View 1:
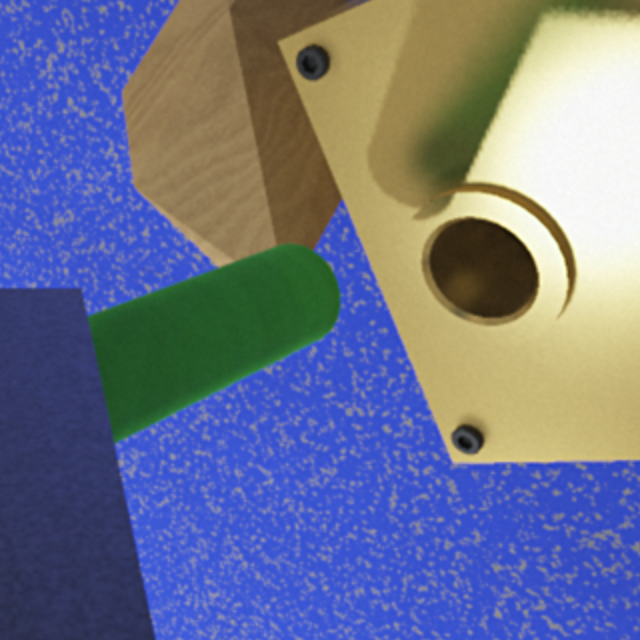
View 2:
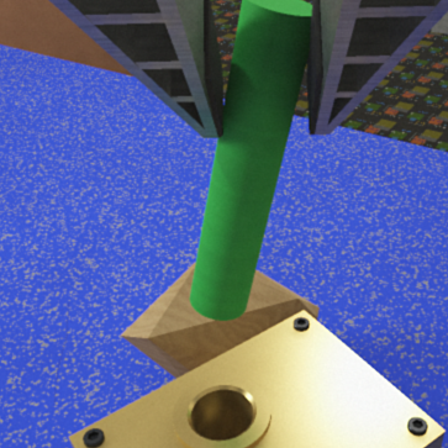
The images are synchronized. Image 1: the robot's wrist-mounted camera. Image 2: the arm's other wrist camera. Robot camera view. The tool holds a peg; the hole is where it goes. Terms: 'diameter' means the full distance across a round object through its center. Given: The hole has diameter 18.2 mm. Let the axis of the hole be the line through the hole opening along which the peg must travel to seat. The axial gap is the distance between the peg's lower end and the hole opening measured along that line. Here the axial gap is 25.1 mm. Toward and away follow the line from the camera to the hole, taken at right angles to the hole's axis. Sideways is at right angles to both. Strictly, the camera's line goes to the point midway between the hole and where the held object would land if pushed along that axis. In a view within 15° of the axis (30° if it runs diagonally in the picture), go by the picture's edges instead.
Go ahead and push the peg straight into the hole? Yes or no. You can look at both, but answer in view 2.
No. Tilt the peg's tail end 14° left, pivoting on its leading end. Move the peg 2.3 mm left and 19.5 mm toward the camera. Then push it straight in.
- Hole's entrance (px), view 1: [478, 272]
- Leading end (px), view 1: [294, 294]
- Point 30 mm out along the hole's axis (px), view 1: [389, 360]
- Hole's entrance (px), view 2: [222, 411]
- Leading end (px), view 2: [218, 301]
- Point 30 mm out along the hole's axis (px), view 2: [213, 337]
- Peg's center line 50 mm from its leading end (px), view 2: [251, 145]
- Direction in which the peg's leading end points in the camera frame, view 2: [-0.21, 0.80, 0.55]
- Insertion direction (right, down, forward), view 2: [0.02, 0.79, 0.61]
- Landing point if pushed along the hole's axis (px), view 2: [224, 361]
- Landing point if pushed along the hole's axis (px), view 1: [372, 229]
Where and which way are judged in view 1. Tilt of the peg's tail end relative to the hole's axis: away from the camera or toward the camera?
Toward
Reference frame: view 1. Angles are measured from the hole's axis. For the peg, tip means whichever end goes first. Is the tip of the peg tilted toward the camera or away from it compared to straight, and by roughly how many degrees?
Away from the camera, 11°
